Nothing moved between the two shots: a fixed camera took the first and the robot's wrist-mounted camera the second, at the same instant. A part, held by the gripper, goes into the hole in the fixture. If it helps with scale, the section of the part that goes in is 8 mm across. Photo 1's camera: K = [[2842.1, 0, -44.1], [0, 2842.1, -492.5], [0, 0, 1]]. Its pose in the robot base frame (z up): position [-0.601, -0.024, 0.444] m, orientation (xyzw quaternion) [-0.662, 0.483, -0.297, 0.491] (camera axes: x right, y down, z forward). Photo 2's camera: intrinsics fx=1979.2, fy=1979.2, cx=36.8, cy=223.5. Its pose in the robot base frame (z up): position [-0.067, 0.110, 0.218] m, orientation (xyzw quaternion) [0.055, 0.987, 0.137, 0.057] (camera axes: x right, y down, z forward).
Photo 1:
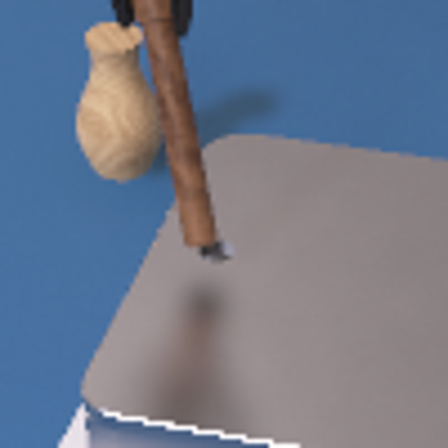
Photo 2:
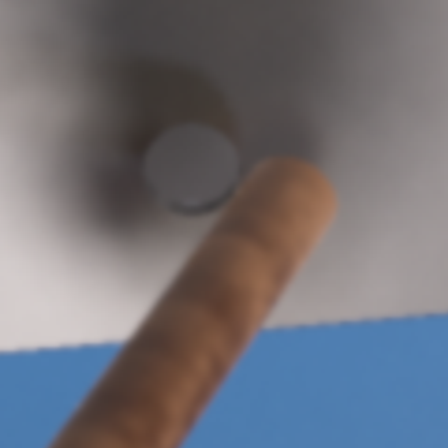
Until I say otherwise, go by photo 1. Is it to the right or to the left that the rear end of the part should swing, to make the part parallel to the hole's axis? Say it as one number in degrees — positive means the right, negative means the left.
8
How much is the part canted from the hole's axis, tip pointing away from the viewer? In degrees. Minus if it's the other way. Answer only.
-30
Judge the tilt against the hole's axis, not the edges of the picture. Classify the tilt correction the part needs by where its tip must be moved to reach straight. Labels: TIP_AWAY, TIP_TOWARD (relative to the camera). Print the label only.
TIP_AWAY
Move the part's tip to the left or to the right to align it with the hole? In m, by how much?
Right, 0.004 m
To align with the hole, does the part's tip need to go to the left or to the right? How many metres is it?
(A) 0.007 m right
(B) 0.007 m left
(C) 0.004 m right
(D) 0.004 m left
C
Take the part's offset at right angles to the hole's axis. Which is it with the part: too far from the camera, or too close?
Too close to the camera, 9 mm.
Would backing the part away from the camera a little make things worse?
No
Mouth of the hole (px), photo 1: (217, 250)
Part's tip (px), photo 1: (202, 245)
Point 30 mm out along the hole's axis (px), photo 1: (211, 141)
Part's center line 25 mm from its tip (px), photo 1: (181, 137)
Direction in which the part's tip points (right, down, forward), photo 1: [0.18, 0.97, -0.18]
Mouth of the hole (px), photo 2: (191, 170)
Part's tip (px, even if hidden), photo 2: (297, 189)
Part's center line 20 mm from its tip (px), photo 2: (200, 326)
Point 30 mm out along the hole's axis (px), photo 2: (182, 269)
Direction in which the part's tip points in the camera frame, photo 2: [0.47, -0.55, 0.69]
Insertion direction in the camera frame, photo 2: [0.10, -0.28, 0.96]
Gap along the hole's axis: 0.008 m
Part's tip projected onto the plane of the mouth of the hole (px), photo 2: (295, 167)
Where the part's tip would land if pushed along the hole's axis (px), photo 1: (203, 273)
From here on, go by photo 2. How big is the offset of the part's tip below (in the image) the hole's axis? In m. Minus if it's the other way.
-0.001
